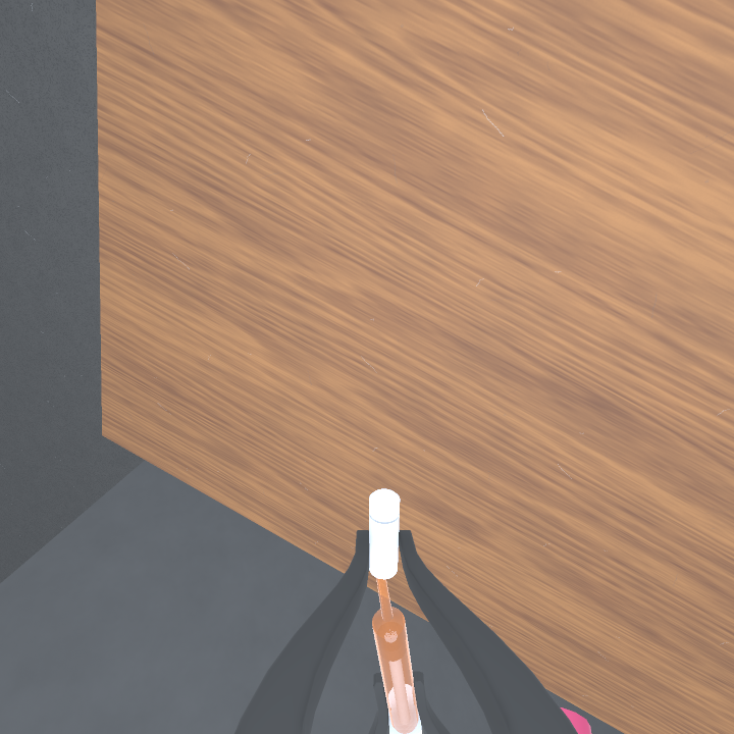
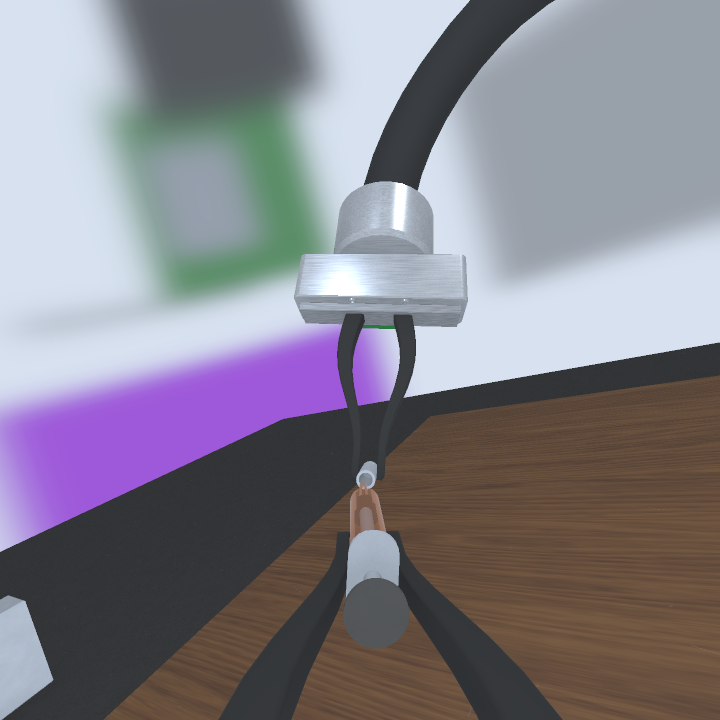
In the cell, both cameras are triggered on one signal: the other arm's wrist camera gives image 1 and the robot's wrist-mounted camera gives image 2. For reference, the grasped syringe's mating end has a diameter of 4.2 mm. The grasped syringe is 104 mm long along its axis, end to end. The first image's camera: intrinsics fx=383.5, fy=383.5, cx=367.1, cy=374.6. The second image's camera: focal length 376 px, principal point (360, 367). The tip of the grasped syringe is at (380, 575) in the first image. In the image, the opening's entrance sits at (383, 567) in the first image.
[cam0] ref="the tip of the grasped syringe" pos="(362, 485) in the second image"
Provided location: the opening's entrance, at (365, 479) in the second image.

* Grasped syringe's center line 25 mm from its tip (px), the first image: (388, 622)
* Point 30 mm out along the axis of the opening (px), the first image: (382, 629)
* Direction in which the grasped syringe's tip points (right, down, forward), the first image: [-0.13, -0.91, -0.38]
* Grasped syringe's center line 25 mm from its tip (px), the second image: (364, 501)
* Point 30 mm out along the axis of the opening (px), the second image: (359, 494)
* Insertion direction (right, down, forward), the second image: [0.11, 0.08, 0.99]
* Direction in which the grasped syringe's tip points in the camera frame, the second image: [-0.02, 0.03, 1.00]
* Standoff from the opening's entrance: 5 mm
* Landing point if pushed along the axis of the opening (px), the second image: (364, 483)
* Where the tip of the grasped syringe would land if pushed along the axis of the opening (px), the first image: (380, 563)
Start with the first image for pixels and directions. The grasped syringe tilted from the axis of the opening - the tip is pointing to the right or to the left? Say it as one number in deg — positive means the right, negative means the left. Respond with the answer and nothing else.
-7.5
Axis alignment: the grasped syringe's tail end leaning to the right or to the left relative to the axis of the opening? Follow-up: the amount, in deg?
Right, 7.5 degrees
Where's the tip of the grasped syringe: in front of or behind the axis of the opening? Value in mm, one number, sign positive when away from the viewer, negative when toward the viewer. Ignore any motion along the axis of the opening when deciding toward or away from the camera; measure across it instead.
2
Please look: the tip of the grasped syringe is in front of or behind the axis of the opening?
Behind
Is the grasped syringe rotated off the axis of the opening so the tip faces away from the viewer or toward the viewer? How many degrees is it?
Toward, 3.3 degrees
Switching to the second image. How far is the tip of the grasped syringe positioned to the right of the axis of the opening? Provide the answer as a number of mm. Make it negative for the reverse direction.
-1
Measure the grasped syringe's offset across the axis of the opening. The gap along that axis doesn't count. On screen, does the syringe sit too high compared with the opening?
No
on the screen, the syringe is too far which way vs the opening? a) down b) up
a
